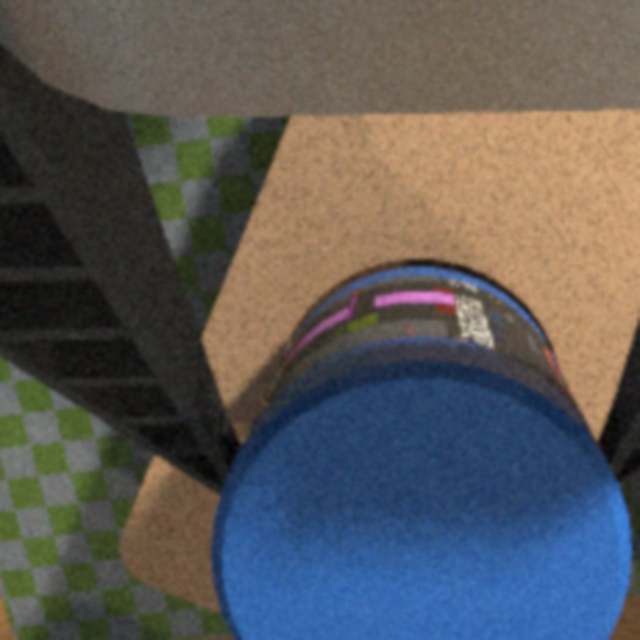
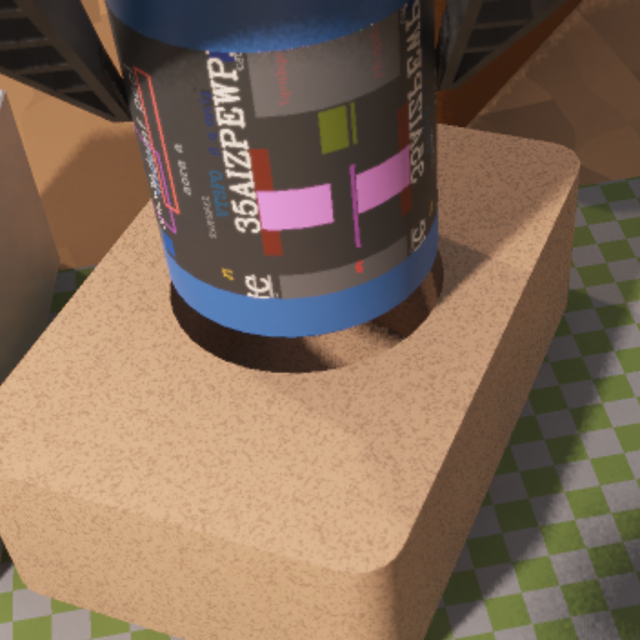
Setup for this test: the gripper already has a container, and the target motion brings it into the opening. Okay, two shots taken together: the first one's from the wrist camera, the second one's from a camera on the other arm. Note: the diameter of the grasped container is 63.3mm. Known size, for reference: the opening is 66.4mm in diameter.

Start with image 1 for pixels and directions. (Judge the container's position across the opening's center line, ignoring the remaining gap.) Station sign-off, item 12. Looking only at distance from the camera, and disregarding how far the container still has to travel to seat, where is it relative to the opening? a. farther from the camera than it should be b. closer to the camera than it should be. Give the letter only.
b
